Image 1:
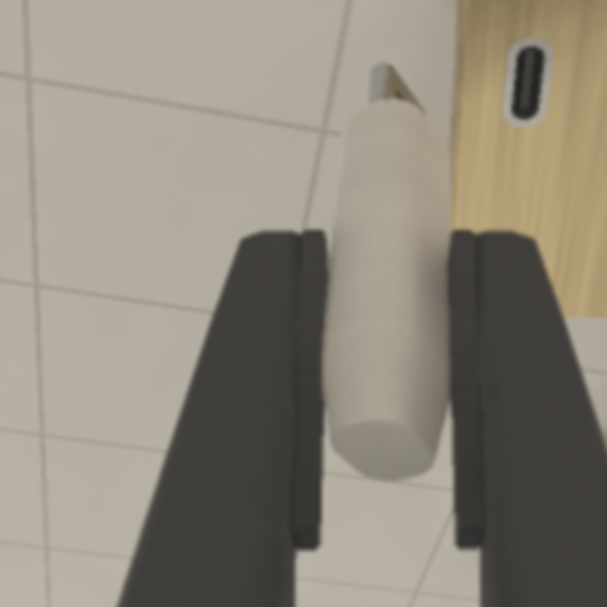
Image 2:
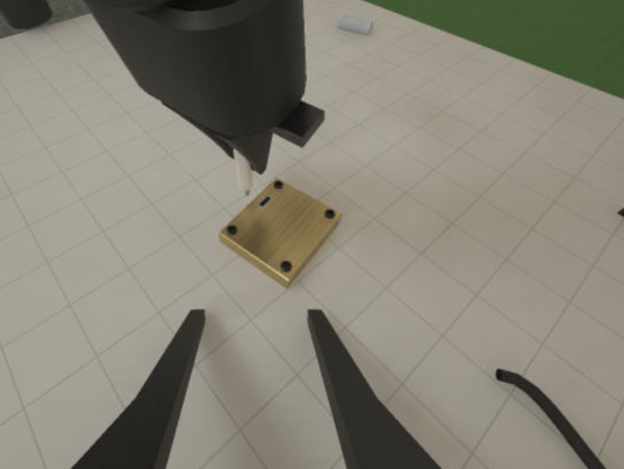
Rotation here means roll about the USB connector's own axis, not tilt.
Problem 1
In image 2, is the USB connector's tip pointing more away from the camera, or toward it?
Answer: away
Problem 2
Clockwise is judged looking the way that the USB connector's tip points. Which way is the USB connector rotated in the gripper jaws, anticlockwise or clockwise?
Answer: anticlockwise
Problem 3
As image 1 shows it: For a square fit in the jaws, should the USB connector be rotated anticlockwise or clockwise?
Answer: clockwise
